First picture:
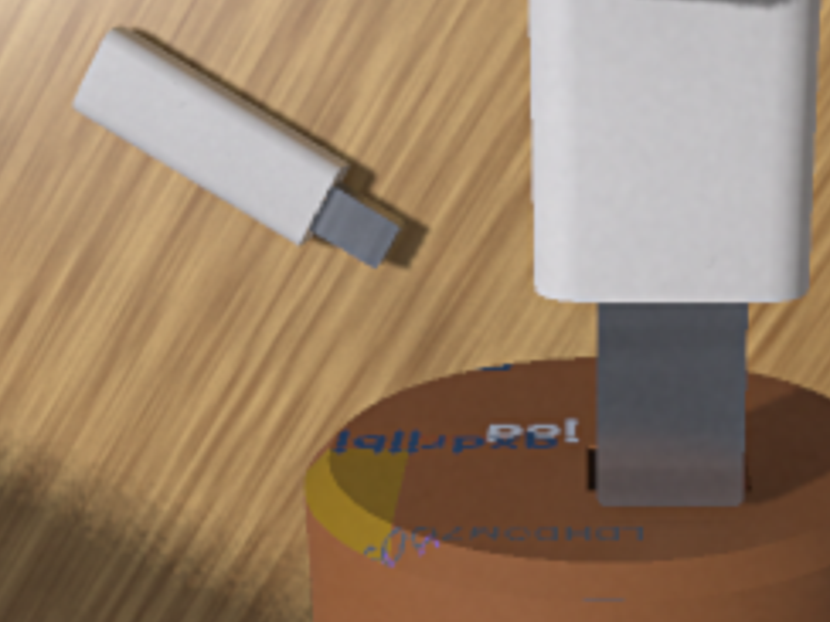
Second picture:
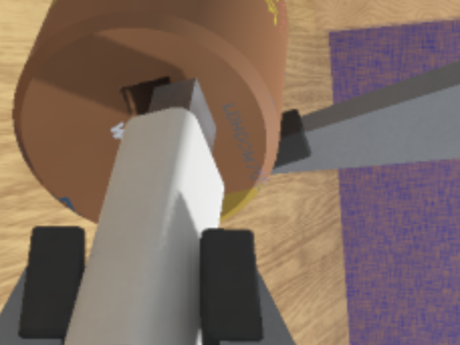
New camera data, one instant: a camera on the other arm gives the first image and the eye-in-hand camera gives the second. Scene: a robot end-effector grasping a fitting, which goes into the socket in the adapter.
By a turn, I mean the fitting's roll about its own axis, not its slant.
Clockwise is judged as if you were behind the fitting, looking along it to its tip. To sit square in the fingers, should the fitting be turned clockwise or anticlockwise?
Clockwise
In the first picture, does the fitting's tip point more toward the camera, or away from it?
Away
